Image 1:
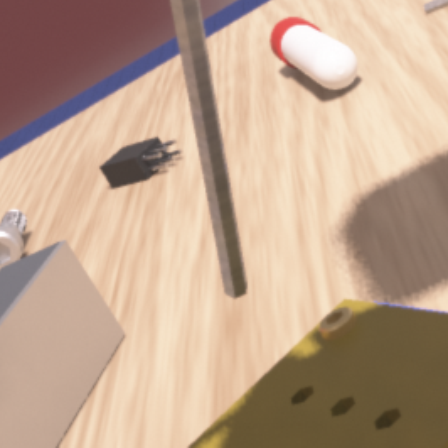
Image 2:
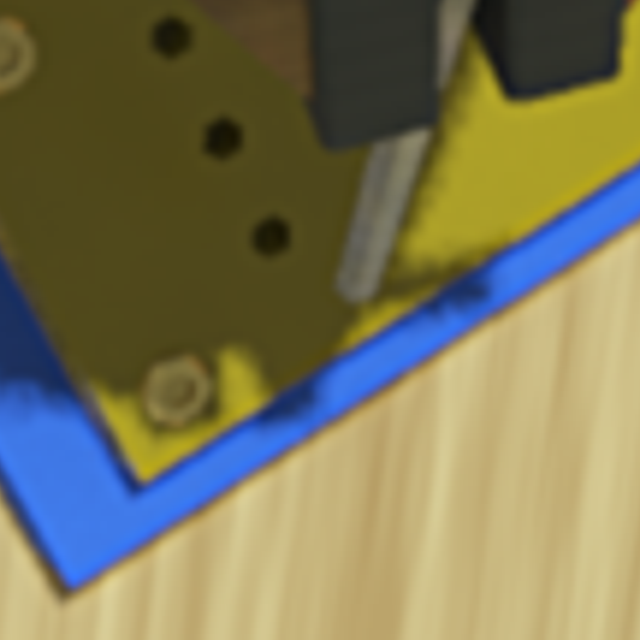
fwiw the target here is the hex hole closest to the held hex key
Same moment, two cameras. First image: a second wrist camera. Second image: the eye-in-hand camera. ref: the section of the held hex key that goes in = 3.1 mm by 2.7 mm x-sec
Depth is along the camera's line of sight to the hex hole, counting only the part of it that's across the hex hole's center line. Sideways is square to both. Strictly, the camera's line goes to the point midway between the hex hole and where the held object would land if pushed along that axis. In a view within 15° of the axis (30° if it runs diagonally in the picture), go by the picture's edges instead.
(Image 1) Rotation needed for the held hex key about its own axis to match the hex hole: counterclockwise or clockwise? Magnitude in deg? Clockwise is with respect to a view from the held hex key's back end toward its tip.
Hard to tell from this view: probably between 10.0° counterclockwise and 41.0° counterclockwise. A closer look or another angle would help.

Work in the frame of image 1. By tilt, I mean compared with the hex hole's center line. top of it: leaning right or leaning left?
right

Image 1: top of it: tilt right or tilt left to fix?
left

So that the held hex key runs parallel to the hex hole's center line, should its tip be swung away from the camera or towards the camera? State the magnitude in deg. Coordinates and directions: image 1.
30.2° towards
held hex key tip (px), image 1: (236, 290)
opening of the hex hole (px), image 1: (302, 395)
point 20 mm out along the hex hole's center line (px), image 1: (219, 262)
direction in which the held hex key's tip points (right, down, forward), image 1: [0.16, 0.83, 0.54]
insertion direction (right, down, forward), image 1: [0.52, 0.85, 0.09]
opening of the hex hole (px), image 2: (271, 236)
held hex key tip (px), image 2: (356, 281)
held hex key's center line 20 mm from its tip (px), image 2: (380, 204)
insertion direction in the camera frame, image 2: [-0.43, -0.15, 0.89]
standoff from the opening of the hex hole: 15.9 mm
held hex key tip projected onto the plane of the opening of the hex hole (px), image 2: (271, 237)
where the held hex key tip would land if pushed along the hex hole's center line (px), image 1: (302, 395)

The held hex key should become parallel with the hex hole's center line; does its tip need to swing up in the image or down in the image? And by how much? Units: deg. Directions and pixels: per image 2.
14.4° up

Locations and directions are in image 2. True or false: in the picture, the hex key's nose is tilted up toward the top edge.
False
